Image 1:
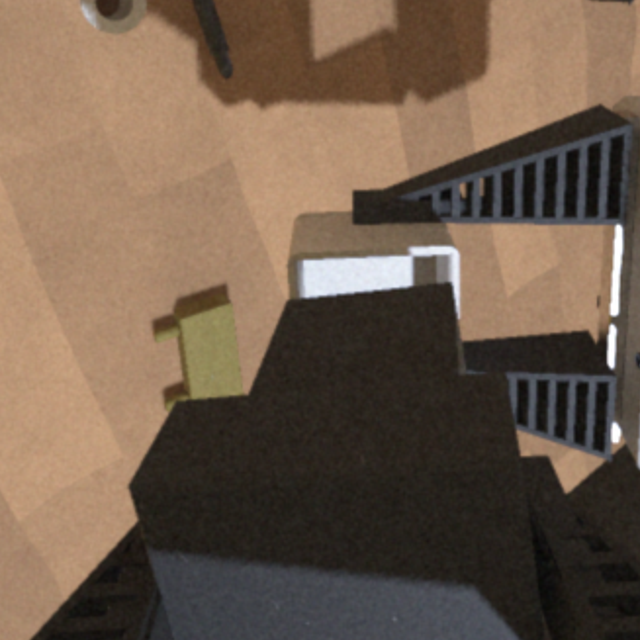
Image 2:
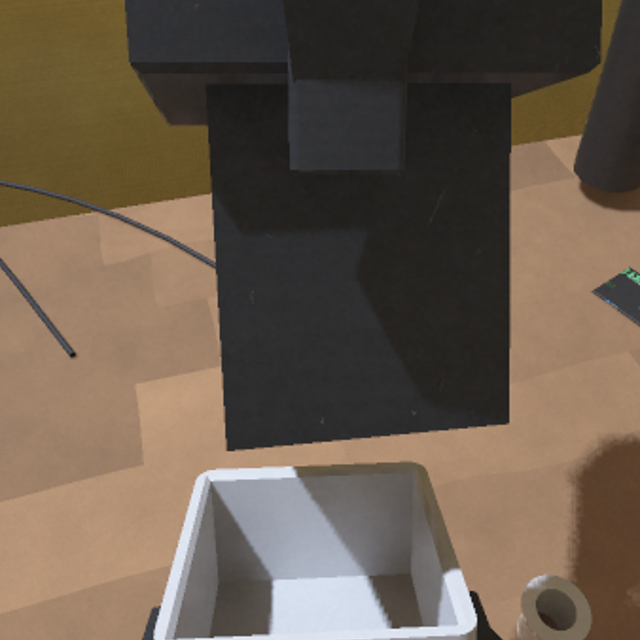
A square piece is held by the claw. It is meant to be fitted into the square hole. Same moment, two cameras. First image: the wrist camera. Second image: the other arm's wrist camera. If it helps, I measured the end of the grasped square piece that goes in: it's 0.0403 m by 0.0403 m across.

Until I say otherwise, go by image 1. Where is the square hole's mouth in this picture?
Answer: (375, 327)
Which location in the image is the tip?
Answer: (382, 364)
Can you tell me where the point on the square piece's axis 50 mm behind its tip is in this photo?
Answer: (362, 531)
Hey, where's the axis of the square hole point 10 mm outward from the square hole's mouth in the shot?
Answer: (377, 346)
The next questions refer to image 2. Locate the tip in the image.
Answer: (344, 395)
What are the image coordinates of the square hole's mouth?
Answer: (314, 536)
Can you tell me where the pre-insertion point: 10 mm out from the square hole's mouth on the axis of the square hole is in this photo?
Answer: (312, 487)
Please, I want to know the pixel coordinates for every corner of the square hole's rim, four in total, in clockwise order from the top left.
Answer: (210, 476), (412, 468), (459, 620), (172, 634)
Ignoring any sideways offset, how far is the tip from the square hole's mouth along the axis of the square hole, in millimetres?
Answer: 27.6 mm
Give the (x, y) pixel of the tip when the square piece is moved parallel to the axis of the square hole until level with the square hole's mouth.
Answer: (347, 535)
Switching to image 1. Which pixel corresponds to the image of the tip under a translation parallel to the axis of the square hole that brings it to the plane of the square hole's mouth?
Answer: (375, 309)
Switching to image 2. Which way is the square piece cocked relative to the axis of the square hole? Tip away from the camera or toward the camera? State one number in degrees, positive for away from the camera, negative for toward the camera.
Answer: -8
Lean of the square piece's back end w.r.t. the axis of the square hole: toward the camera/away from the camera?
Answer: away
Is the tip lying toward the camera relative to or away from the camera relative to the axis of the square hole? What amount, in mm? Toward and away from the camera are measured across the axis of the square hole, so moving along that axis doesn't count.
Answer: 0.0 mm
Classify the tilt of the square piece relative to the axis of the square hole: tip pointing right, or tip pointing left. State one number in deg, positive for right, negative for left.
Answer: 1
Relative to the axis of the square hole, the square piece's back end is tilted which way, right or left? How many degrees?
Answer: left, 1°
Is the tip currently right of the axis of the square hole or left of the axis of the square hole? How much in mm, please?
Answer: right, 5.9 mm
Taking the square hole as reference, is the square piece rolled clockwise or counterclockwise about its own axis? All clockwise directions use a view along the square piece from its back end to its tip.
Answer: counterclockwise
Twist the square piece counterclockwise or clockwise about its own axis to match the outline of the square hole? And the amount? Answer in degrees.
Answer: clockwise, 8°
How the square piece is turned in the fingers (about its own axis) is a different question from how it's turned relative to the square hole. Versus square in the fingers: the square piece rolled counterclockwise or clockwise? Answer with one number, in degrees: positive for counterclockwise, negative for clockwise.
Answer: 8
